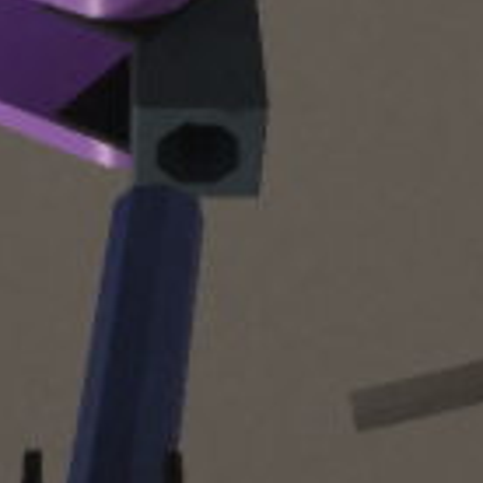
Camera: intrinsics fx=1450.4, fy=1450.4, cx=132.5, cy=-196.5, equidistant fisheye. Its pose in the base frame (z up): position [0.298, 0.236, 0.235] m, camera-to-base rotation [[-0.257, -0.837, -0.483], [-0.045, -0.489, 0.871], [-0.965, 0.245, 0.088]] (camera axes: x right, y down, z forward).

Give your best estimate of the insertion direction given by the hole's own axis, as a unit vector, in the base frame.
[0.00, 1.00, -0.04]
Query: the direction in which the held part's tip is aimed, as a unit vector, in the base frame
[0.08, 0.98, -0.19]
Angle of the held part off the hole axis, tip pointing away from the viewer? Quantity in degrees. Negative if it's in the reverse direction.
-6
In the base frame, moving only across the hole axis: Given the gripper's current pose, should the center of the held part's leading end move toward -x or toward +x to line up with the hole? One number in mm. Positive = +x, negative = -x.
-2.4
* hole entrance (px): x=198, y=154
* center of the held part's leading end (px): x=159, y=211
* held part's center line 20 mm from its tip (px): x=140, y=350
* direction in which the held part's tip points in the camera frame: [0.12, -0.59, 0.80]
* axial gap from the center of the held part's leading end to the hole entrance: 11.1 mm
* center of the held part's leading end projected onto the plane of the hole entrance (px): x=157, y=148
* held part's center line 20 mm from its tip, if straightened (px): x=162, y=339
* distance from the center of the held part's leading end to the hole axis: 5.3 mm
